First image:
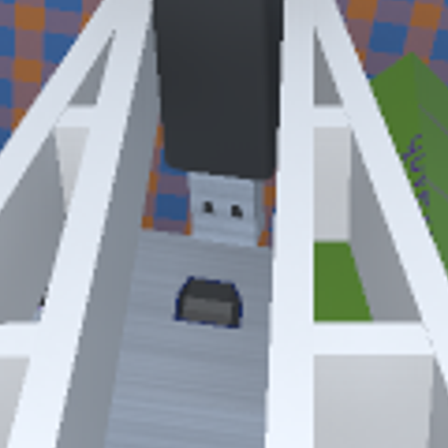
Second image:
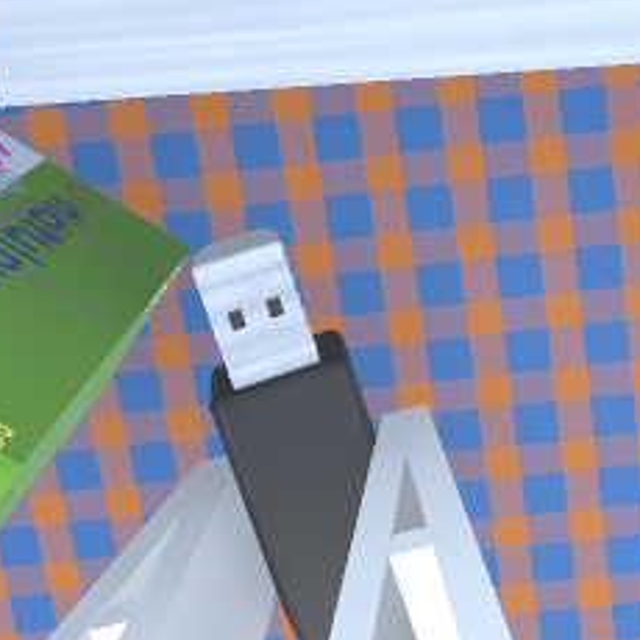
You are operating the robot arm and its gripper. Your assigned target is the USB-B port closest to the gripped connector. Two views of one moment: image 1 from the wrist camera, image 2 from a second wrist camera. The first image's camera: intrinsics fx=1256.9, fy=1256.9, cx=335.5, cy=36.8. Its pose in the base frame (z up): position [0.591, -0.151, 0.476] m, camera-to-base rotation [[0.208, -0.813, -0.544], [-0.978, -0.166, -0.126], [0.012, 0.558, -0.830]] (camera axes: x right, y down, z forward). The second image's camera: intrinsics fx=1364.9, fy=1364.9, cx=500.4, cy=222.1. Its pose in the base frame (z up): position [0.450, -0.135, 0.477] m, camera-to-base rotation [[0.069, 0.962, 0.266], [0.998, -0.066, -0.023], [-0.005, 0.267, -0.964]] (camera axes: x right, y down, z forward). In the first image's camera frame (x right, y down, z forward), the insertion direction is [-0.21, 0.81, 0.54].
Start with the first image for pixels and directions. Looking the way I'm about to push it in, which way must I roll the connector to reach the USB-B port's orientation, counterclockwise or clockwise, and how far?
Counterclockwise, 12°.
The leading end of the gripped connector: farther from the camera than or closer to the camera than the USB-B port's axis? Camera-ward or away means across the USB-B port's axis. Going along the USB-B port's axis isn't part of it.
Closer
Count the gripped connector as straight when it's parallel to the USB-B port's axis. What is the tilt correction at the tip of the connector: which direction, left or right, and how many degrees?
Left, 12°
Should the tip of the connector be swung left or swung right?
It should be swung left.
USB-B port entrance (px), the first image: x=209, y=302
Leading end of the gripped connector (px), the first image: x=232, y=225
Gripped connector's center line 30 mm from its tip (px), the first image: x=222, y=24
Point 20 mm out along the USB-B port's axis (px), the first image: x=233, y=190
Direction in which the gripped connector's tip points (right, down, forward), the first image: [-0.01, 0.84, 0.55]
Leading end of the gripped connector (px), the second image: x=234, y=245
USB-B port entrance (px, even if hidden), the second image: x=223, y=60
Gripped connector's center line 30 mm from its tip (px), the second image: x=334, y=531
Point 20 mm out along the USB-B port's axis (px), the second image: x=250, y=274
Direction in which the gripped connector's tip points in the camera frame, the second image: [-0.27, -0.93, -0.27]
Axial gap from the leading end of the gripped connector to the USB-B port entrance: 16.4 mm
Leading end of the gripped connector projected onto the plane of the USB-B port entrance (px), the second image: x=212, y=64
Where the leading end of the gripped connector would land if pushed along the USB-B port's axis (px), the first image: x=212, y=315
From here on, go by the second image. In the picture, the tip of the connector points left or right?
left
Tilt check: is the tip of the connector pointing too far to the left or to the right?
left
